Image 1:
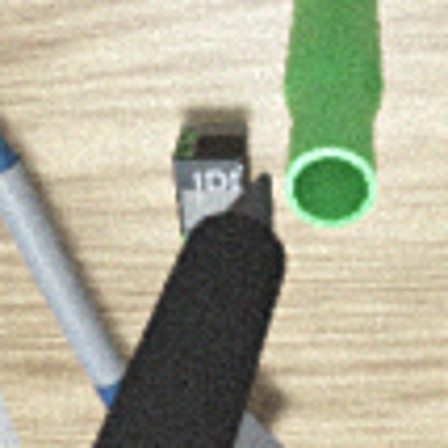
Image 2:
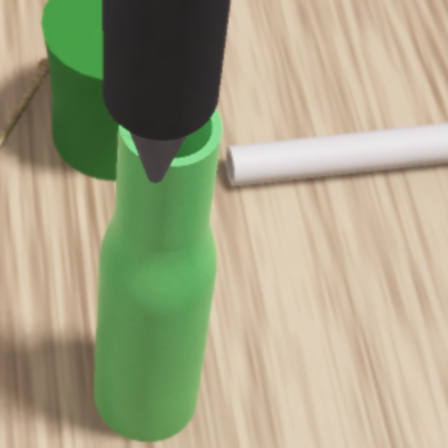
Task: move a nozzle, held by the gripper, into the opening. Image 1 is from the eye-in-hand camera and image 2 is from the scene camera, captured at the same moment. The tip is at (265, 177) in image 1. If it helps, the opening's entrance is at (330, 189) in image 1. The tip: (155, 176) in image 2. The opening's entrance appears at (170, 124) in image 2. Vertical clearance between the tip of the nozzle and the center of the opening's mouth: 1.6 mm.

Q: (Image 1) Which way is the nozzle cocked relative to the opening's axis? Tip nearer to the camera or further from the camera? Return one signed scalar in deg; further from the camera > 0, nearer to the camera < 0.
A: 1
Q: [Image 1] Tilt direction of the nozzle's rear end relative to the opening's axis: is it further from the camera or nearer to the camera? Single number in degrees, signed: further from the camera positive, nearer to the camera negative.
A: -1
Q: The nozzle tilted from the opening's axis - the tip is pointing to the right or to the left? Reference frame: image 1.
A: Right
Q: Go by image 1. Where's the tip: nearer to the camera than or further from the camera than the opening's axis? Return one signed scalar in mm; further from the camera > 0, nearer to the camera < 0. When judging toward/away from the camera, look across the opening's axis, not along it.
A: -2.2
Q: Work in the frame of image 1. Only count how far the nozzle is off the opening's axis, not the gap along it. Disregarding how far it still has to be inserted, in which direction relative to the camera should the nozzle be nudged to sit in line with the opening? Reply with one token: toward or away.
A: away
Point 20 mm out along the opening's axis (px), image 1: (328, 261)
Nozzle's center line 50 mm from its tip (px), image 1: (189, 380)
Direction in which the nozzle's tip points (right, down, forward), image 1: [0.16, -0.57, 0.81]
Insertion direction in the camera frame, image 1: [0.05, -0.59, 0.80]
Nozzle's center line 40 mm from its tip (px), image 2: (165, 15)
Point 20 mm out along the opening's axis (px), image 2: (178, 36)
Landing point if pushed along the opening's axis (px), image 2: (154, 182)
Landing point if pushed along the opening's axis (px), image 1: (265, 172)
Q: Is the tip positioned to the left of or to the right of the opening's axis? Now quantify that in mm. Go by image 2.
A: Left, 1.6 mm
